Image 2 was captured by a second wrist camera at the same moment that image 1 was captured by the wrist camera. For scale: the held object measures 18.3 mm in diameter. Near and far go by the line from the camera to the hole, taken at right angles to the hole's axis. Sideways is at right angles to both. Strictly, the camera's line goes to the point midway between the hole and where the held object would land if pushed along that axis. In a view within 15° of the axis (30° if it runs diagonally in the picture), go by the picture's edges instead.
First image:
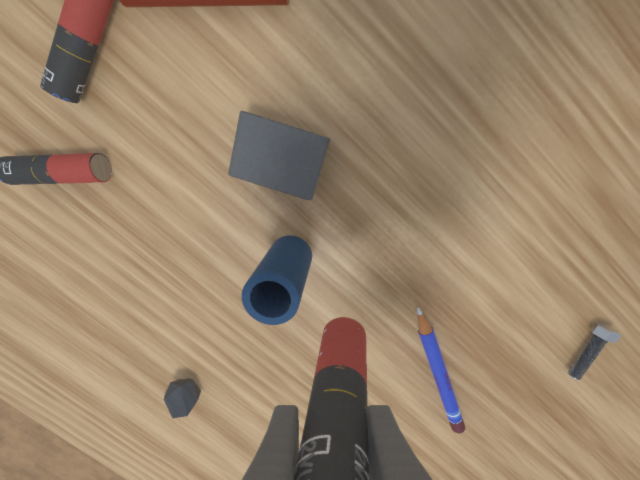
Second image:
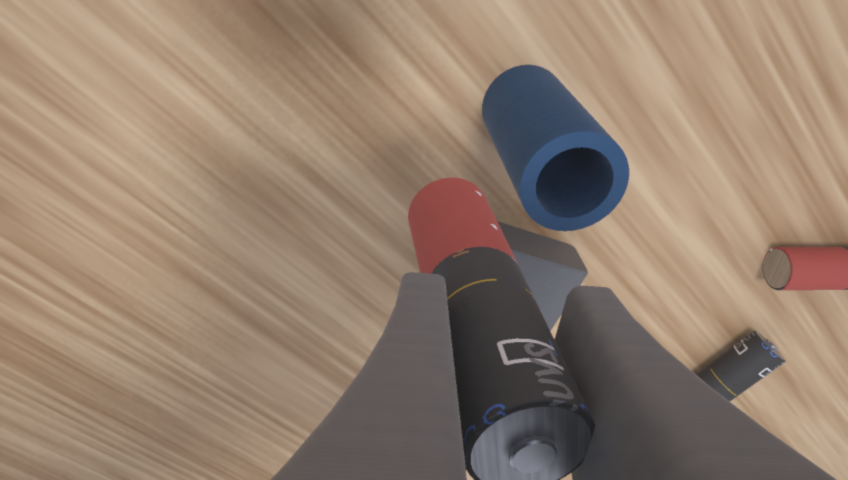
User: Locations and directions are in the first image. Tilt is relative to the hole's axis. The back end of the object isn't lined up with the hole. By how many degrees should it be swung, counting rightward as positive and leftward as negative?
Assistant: +3°

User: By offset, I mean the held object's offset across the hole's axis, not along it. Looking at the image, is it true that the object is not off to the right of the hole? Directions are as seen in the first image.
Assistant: No

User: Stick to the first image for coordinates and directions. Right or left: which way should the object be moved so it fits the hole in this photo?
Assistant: left

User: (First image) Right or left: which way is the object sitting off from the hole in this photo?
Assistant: right
